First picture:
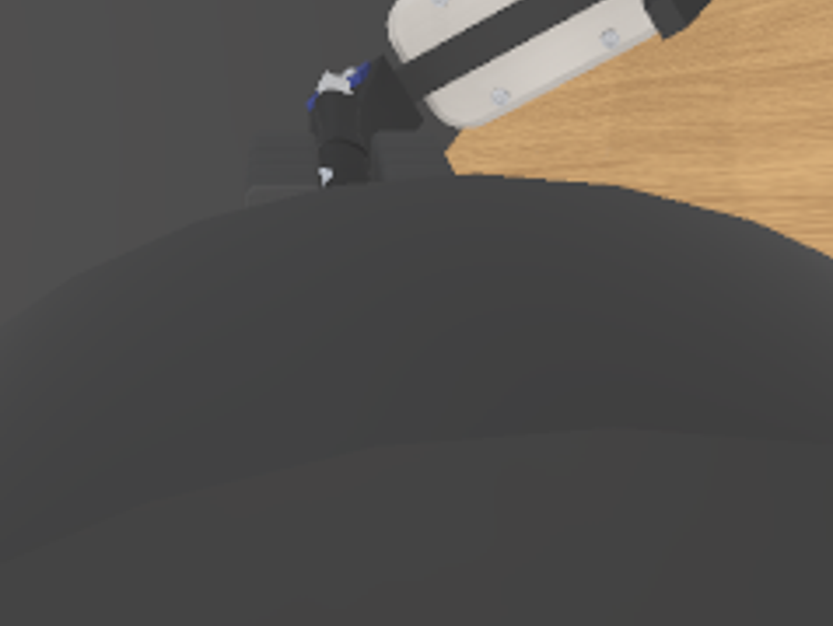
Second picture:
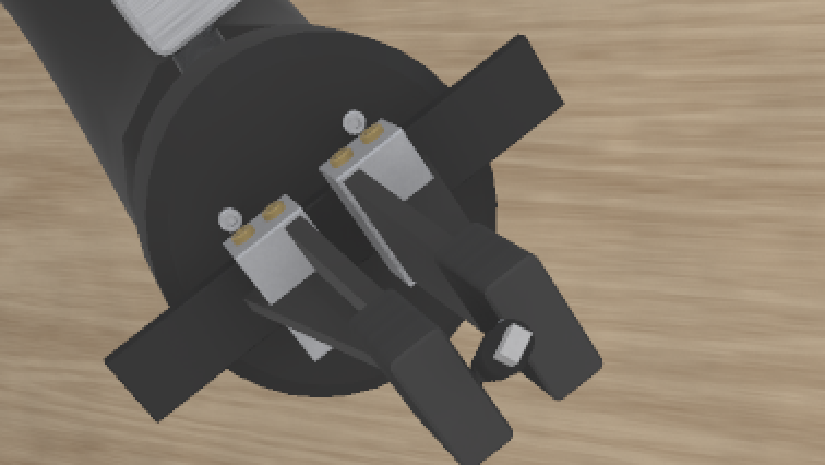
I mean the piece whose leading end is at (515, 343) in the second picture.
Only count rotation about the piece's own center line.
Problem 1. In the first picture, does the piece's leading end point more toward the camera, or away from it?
Away
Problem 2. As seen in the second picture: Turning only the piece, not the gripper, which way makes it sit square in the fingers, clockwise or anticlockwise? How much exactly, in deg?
26° clockwise
